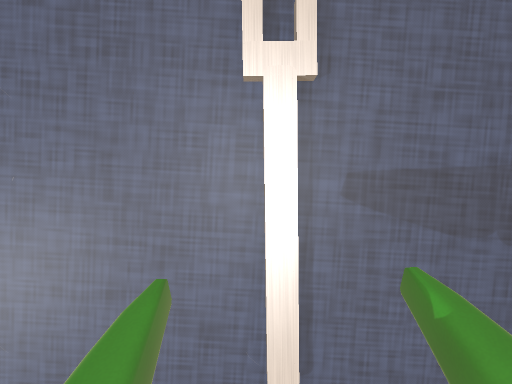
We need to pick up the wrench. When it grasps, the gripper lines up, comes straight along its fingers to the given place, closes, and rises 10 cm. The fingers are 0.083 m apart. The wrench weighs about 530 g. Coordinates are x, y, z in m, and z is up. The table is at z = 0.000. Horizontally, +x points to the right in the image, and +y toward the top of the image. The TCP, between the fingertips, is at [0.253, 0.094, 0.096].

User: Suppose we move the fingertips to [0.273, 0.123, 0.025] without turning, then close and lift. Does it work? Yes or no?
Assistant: No

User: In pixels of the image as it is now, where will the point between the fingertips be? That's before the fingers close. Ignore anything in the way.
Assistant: [309, 193]

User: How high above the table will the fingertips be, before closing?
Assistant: 0.025 m

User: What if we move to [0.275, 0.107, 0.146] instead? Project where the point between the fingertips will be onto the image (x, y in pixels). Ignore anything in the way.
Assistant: [421, 306]

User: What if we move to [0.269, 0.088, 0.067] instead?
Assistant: [316, 274]
